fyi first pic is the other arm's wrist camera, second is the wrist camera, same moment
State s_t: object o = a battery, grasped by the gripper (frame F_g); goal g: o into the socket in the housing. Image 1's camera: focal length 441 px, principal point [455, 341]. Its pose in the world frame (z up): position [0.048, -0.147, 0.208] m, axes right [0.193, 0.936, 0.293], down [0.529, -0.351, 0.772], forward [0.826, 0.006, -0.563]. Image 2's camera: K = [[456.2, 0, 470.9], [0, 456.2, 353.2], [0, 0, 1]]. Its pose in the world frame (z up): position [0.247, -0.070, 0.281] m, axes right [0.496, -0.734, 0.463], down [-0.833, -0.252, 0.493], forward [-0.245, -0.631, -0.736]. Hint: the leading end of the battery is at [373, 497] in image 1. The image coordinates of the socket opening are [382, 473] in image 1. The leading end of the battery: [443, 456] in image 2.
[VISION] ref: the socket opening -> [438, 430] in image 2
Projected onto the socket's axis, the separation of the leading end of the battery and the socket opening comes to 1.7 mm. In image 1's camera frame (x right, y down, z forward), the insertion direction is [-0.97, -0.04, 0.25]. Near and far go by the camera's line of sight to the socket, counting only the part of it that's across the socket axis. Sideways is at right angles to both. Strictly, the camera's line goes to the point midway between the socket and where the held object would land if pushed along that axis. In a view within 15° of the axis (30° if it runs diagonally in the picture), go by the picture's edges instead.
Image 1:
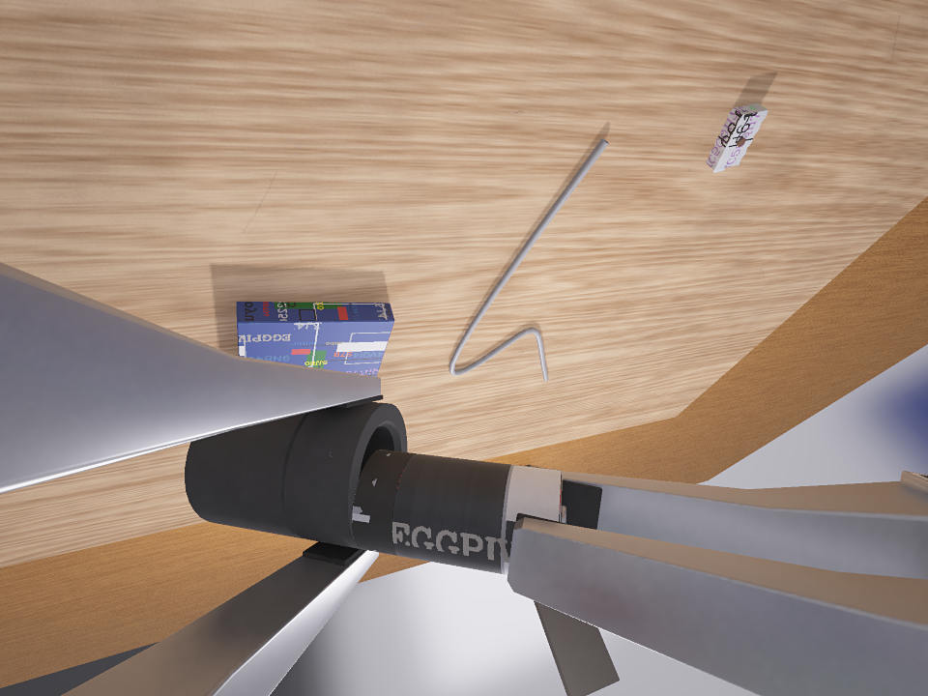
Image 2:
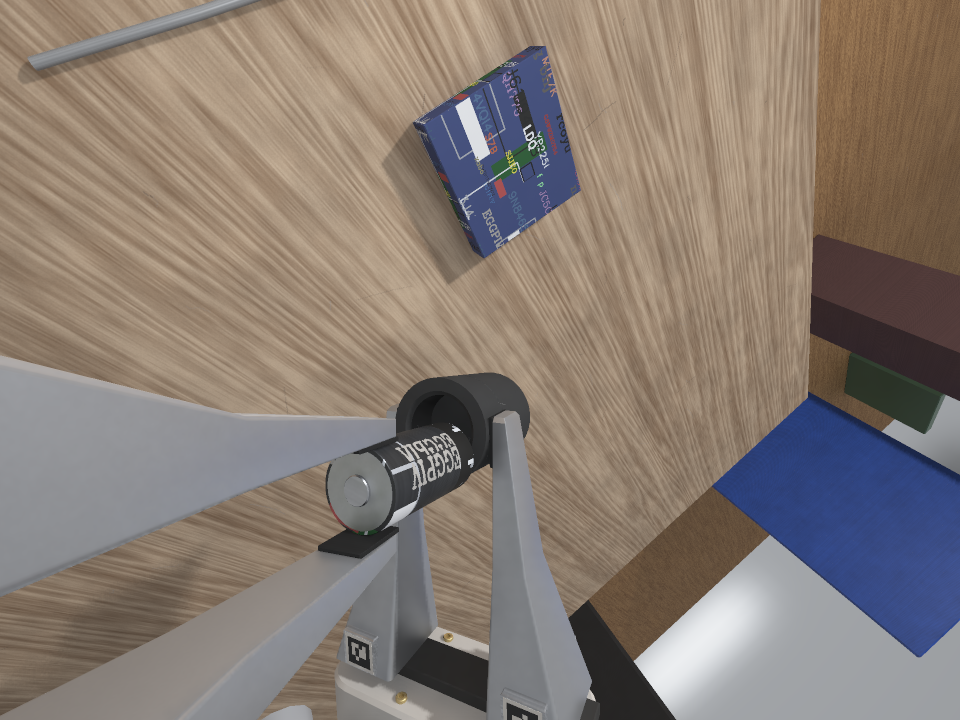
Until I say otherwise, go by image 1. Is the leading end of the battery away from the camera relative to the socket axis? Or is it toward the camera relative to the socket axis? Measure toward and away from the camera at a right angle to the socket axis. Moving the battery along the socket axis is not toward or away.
Toward

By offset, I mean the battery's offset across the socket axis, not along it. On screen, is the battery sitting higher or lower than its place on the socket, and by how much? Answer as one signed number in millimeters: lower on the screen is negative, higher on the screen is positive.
-7 mm

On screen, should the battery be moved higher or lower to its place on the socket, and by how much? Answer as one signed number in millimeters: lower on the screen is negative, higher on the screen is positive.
+7 mm
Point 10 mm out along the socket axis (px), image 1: [414, 477]
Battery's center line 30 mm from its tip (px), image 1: [480, 513]
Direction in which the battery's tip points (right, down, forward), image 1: [-0.97, -0.05, 0.25]
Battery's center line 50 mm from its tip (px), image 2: [358, 490]
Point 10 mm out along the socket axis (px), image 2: [424, 434]
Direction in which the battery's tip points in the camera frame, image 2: [0.44, 0.01, 0.90]
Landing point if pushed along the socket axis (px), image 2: [445, 455]
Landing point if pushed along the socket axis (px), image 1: [367, 496]
